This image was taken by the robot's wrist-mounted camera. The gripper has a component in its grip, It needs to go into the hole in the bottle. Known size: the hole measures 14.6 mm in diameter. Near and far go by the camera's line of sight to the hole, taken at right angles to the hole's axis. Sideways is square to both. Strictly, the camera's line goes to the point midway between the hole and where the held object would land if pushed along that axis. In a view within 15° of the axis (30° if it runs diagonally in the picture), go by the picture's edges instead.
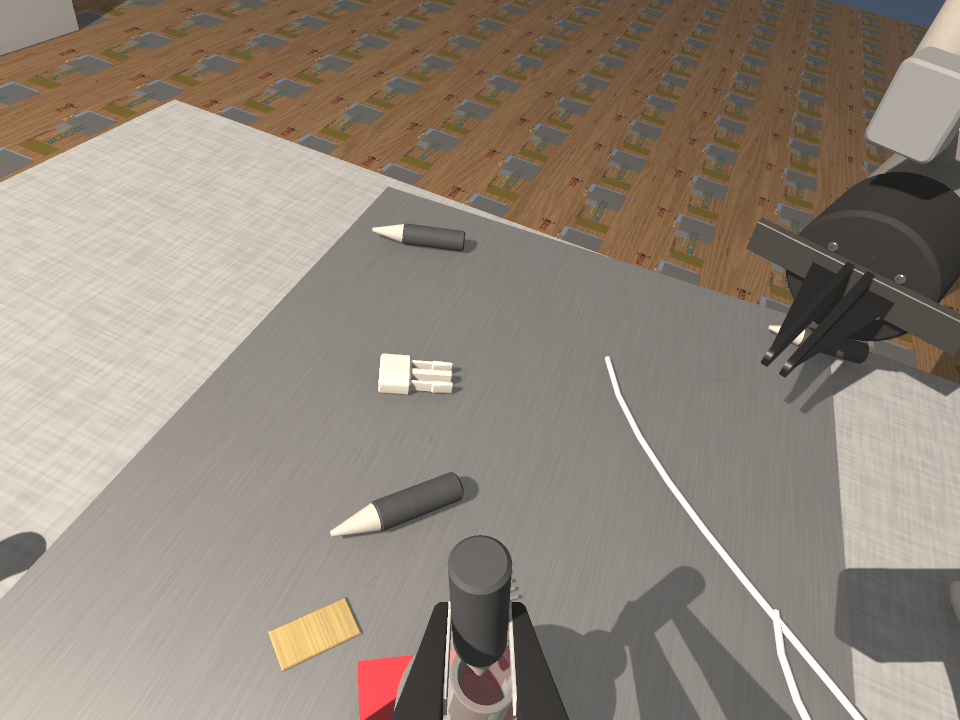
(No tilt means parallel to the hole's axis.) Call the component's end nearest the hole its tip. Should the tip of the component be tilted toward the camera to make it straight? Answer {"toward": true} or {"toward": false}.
{"toward": true}
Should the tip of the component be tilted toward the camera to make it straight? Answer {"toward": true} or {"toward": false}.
{"toward": true}
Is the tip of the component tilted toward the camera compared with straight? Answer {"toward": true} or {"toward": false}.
{"toward": false}
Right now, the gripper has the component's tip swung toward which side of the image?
Right
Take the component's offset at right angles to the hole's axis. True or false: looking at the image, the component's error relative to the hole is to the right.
False
